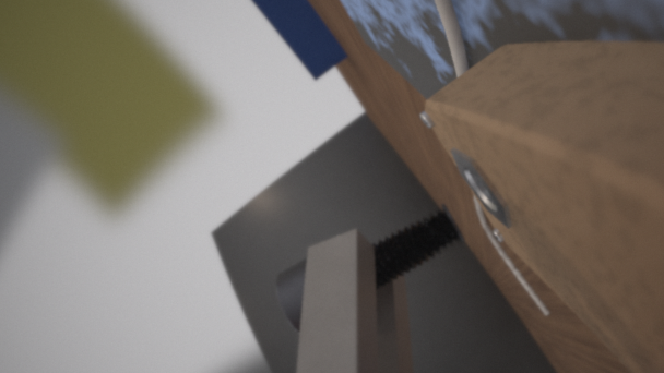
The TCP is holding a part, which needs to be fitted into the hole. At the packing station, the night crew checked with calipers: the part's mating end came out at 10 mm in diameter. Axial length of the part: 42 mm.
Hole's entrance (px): (480, 189)
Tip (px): (454, 222)
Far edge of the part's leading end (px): (454, 222)
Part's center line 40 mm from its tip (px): (304, 302)
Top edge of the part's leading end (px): (444, 203)
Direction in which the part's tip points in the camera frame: [0.85, -0.50, -0.16]
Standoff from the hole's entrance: 9.6 mm
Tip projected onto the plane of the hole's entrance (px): (489, 195)
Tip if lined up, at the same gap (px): (447, 214)

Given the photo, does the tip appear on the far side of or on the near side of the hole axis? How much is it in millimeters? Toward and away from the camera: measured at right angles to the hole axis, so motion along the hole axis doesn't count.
Near side, 4.5 mm

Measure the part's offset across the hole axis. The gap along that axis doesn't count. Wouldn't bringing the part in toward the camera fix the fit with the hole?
No

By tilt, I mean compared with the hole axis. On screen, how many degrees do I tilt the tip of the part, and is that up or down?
6°, up

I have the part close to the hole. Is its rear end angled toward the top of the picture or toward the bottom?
Top
